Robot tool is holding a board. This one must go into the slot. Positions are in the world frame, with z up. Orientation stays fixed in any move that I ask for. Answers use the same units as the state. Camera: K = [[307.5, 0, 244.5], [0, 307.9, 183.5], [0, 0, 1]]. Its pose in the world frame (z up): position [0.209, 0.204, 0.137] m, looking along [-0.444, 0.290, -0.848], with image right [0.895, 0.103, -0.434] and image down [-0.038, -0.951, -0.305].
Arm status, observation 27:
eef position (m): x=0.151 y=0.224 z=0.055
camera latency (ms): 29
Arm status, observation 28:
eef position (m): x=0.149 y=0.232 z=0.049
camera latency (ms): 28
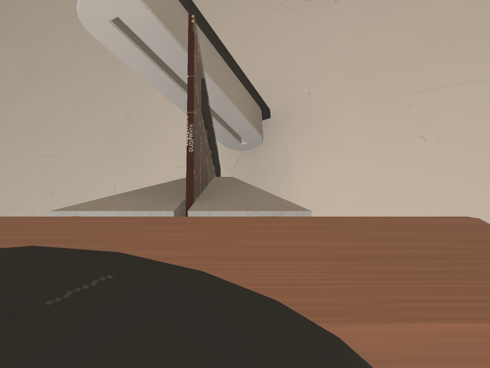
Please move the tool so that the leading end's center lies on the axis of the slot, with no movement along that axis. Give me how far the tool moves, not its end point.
x=-0.004 y=-0.001 z=0.002

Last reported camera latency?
28 ms

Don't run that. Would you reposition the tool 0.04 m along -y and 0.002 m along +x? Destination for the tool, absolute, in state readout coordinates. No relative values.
x=0.151 y=0.192 z=0.049

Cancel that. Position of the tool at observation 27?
x=0.151 y=0.224 z=0.055
